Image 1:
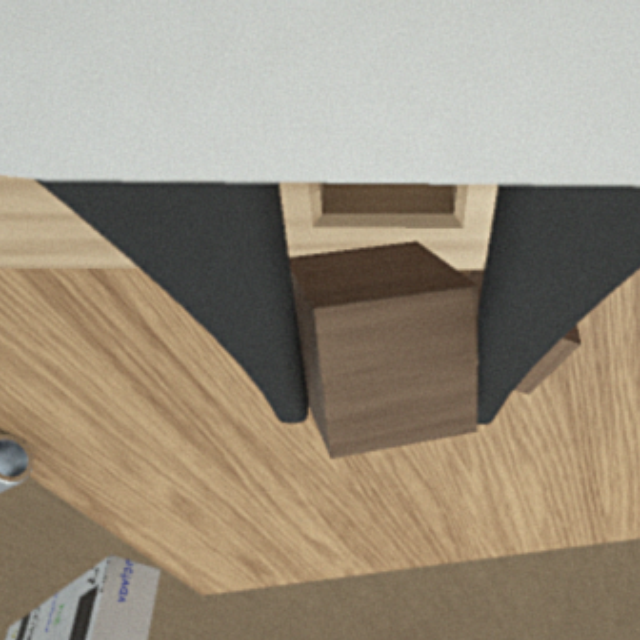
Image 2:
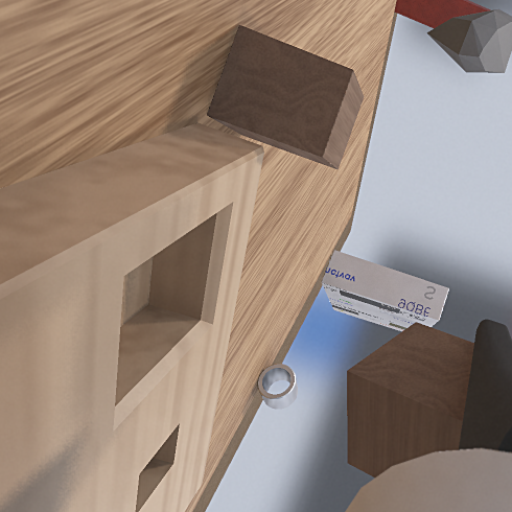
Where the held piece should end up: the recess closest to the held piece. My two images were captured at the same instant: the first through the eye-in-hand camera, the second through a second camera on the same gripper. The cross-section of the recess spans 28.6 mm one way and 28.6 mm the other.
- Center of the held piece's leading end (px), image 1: [356, 315]
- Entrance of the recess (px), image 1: [388, 160]
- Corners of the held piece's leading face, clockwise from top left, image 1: [282, 257], [416, 240], [420, 365], [299, 385]
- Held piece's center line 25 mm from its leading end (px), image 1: [399, 371]
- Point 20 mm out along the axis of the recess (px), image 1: [388, 228]
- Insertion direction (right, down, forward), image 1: [0.00, -0.84, 0.54]
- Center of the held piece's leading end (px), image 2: [383, 388]
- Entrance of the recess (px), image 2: [178, 305]
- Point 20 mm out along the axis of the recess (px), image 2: [284, 337]
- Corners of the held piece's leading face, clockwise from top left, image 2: [346, 370], [415, 321], [411, 402], [347, 463]
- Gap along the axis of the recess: 42 mm
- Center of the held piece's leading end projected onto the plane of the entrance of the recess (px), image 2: [176, 327]
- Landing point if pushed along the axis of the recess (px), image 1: [361, 160]
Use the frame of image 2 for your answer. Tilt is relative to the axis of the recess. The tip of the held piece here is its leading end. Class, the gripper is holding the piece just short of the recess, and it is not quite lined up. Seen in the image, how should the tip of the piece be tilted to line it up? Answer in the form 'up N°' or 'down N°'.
down 6°
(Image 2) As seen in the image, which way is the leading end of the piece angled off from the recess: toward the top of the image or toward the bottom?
top
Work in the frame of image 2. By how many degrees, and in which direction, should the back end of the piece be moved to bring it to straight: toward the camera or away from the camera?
31°, away from the camera
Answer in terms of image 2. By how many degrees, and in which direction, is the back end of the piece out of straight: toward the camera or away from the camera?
31°, toward the camera
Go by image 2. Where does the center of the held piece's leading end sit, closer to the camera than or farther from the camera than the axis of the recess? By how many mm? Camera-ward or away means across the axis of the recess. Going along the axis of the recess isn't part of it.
Farther, 3 mm
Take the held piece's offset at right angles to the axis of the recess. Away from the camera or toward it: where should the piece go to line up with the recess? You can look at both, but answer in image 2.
Toward it
